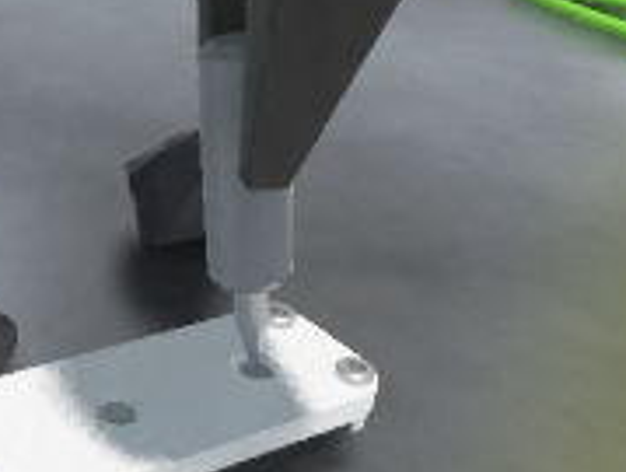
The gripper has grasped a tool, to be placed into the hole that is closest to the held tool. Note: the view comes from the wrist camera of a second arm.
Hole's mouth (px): [256, 365]
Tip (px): [253, 365]
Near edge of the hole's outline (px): [254, 375]
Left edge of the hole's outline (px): [238, 361]
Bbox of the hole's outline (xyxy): [238, 355, 274, 375]
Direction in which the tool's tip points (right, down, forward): [0.11, 0.91, 0.40]
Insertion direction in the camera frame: [-0.06, 0.87, 0.49]
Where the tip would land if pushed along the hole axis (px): [253, 366]
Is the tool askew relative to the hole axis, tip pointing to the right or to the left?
Right
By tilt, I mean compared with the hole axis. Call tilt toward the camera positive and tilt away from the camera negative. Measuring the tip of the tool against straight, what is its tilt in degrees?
+3°
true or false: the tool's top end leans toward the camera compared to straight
false
